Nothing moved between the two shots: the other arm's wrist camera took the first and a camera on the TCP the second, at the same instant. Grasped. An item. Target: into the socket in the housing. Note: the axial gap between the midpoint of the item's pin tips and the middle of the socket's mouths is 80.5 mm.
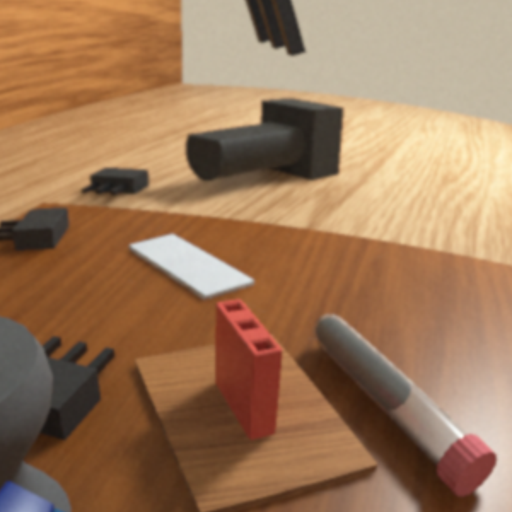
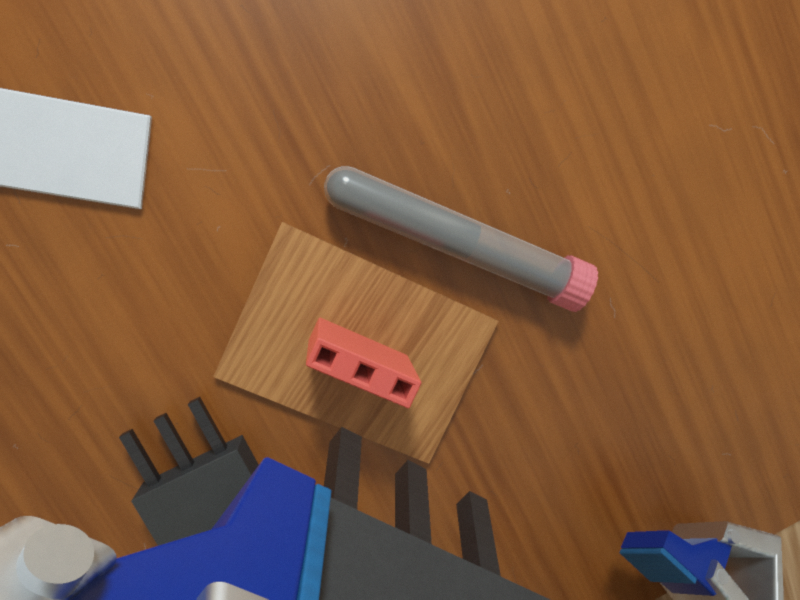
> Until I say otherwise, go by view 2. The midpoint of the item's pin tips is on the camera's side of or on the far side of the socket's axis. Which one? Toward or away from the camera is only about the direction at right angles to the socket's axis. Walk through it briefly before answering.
View 2: tip at (410, 471), socket at (364, 374)
View 1: tip at (280, 46), socket at (247, 324)
Let g be the gap along the axis, d the offset away from view 2's camera, and s the offset to the right in view 2
s ≈ 4.0 mm
In view 2 it looks 16.5 mm out along the axis: 0.28 g + 0.96 d - 0.04 s = 16.5
In view 1 it looks 71.7 mm out along the axis: 0.87 g - 0.44 d - 0.23 s = 71.7
Solving: g = 80.4 mm, d = -6.1 mm
Final answer: Camera's side
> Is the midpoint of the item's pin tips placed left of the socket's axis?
No
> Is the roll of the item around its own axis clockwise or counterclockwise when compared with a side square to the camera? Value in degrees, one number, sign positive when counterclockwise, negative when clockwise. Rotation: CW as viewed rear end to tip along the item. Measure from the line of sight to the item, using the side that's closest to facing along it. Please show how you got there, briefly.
Across its tip, its midline runs from (335, 434) to (480, 506)
Square to the camera, that would run from (323, 474) to (498, 468)
So it's rolled about 36° clockwise
Final answer: -36
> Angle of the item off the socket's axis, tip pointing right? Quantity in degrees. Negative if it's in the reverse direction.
10
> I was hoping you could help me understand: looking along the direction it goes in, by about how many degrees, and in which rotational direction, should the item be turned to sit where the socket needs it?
7° counterclockwise
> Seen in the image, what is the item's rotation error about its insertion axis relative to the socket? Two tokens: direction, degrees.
clockwise 7
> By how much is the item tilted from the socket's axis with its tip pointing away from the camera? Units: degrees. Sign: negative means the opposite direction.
-17
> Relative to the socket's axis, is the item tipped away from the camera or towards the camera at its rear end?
Away
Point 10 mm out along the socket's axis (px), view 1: (248, 294)
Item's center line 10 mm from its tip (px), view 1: (269, 10)
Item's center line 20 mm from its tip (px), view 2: (414, 582)
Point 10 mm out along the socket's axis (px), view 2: (366, 384)
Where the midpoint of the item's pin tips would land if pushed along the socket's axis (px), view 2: (372, 349)
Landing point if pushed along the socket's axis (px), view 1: (268, 319)
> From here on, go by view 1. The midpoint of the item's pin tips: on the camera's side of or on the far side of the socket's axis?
Far side
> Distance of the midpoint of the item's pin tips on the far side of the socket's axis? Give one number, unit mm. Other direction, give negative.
3.8
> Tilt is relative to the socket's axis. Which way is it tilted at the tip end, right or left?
right
